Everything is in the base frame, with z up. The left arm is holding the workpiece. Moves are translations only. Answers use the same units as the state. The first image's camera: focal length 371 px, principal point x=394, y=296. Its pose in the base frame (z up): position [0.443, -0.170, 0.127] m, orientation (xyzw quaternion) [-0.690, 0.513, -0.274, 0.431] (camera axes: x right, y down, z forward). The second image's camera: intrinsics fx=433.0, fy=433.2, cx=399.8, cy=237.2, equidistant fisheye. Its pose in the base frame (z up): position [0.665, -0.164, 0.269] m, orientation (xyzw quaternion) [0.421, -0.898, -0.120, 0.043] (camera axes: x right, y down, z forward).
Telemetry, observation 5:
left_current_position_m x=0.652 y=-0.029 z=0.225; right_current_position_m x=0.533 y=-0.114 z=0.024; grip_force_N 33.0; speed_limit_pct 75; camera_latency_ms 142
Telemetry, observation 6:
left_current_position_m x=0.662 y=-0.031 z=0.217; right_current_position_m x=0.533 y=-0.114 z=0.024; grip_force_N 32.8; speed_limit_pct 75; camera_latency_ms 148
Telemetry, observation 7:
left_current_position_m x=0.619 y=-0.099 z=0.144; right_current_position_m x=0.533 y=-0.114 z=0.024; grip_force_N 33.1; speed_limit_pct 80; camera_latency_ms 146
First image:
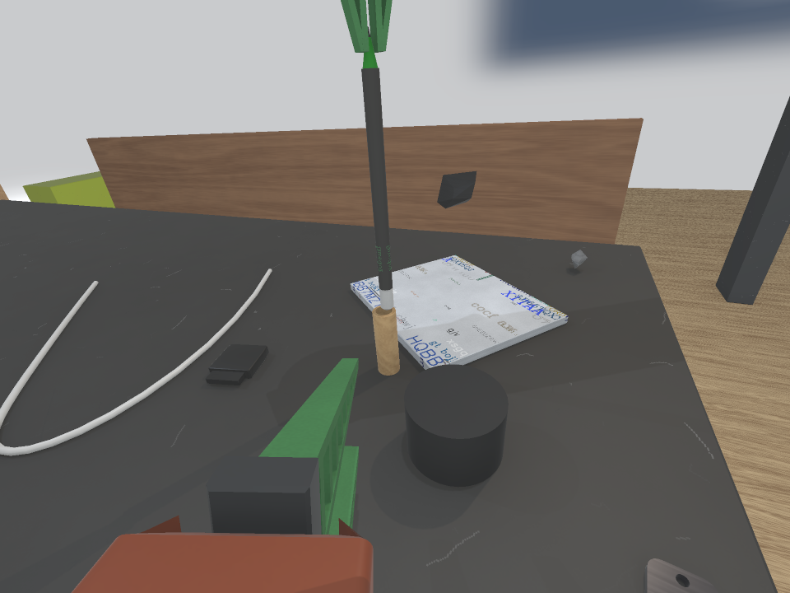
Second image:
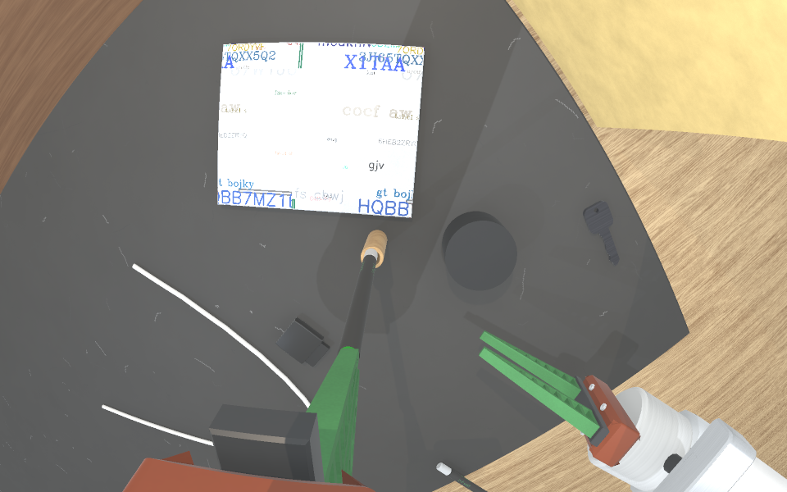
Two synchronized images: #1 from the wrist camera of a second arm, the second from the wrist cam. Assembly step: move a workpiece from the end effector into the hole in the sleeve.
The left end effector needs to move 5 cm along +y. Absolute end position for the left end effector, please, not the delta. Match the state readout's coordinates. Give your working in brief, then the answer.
Now at x=0.619 y=-0.099 z=0.144
Move by x=0.000 y=0.050 z=0.000
x: 0.619 + 0.000 = 0.619
y: -0.099 + 0.050 = -0.049
z: 0.144 + 0.000 = 0.144
Answer: x=0.619 y=-0.049 z=0.144

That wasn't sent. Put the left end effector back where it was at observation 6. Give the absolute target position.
x=0.662 y=-0.031 z=0.217

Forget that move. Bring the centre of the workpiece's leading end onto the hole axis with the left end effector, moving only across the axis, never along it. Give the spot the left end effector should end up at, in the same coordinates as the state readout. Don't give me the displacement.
x=0.617 y=-0.097 z=0.144

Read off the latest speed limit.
80%
